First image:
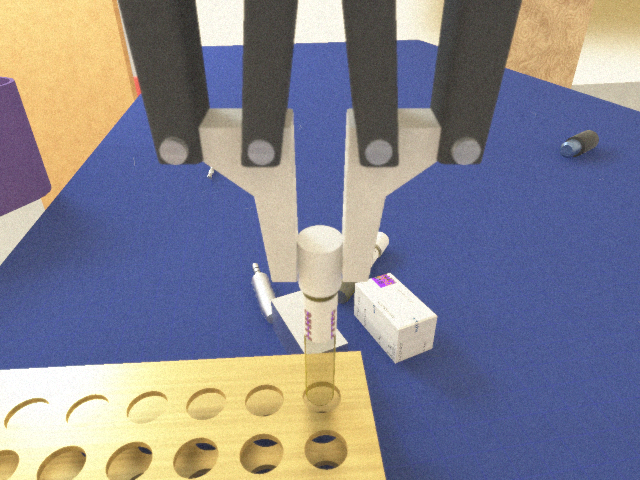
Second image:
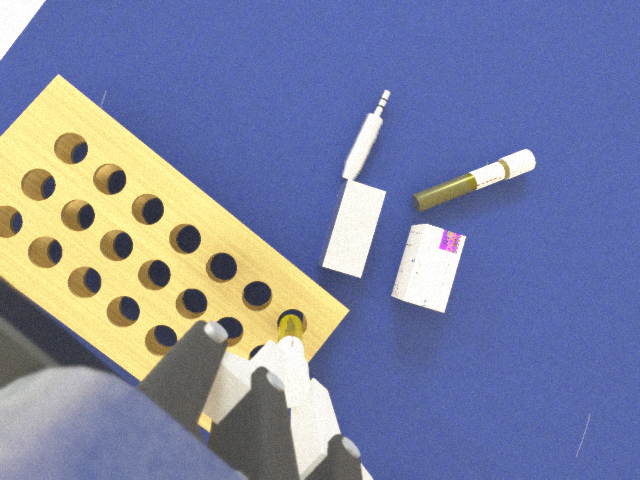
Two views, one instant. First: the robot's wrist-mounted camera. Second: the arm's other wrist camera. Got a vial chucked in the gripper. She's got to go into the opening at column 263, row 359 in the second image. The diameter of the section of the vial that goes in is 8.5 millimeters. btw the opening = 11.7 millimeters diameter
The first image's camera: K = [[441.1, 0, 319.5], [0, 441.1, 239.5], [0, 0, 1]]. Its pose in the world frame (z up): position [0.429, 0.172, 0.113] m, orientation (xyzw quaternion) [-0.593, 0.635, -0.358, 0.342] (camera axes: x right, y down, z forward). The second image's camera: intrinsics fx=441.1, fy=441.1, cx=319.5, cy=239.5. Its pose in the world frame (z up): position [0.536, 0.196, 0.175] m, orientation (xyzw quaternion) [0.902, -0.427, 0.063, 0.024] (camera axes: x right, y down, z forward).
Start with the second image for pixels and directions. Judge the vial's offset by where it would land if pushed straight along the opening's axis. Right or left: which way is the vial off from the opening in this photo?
It's off to the right.

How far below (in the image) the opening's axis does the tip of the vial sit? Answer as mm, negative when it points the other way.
-13.5

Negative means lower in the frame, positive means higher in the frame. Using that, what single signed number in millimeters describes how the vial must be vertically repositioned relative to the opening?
-13.5 mm

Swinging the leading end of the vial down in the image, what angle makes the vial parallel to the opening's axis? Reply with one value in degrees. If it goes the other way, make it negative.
5

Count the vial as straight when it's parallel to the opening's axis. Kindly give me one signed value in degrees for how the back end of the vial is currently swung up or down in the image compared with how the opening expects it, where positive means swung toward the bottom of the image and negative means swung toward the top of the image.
+5°

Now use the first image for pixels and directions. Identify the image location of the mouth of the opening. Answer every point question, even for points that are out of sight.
(326, 448)

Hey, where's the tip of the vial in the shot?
(319, 394)

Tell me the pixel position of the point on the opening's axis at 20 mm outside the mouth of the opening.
(326, 398)

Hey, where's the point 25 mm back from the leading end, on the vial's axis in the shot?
(319, 339)

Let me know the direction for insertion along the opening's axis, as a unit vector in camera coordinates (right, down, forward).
[0.01, 0.86, 0.51]

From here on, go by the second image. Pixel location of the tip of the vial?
(290, 324)

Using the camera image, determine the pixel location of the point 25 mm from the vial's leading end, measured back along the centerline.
(290, 345)

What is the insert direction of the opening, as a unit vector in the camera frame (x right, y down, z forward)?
[-0.13, 0.01, 0.99]

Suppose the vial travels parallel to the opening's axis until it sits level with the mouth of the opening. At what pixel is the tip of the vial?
(290, 324)

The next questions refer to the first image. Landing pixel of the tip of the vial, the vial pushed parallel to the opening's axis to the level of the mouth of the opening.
(320, 397)

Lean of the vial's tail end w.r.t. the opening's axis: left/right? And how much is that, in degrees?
1° right

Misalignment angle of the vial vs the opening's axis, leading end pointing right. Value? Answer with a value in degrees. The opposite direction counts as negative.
-1
